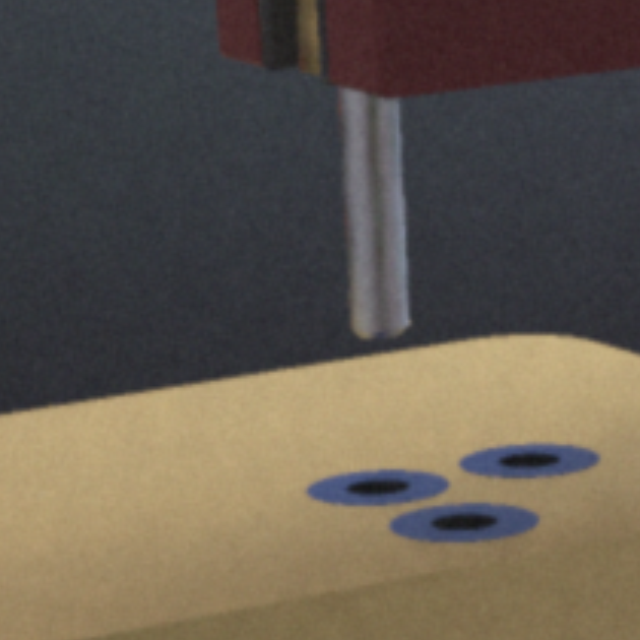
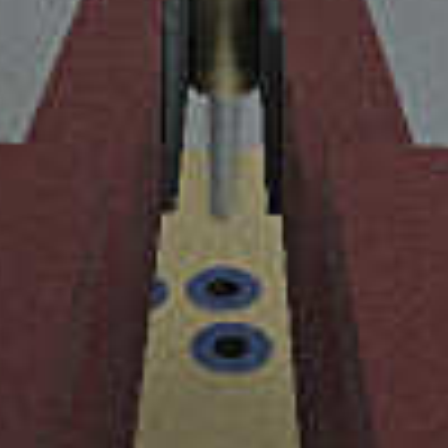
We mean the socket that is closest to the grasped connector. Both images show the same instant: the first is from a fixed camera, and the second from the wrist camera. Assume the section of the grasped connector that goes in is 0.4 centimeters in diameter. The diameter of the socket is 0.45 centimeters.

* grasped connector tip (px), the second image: (223, 216)
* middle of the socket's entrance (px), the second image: (223, 288)
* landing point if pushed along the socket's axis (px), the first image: (387, 486)
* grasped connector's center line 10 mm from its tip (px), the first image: (372, 186)
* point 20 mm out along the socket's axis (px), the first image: (365, 197)
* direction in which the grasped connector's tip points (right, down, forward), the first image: [0.07, 0.93, 0.36]
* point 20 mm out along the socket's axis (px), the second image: (224, 145)
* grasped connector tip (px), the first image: (380, 334)
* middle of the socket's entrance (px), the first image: (378, 487)
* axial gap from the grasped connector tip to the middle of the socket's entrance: 11 mm
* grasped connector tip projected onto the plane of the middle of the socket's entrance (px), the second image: (223, 291)
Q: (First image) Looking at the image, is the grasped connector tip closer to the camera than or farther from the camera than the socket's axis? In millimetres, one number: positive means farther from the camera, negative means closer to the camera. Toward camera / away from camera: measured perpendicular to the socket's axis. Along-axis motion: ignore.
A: 0
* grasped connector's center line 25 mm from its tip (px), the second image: (224, 30)
